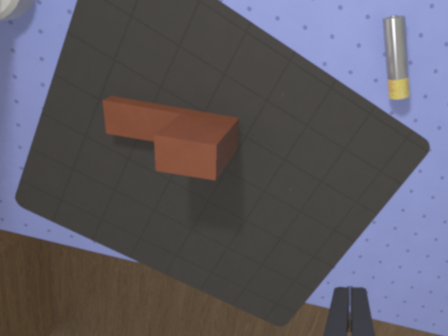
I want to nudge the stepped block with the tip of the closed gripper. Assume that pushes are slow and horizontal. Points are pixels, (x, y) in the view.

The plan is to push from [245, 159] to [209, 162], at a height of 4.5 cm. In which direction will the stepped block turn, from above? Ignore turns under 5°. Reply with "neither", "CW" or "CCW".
CW

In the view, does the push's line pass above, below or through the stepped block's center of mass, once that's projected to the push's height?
Below it

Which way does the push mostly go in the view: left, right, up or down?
left
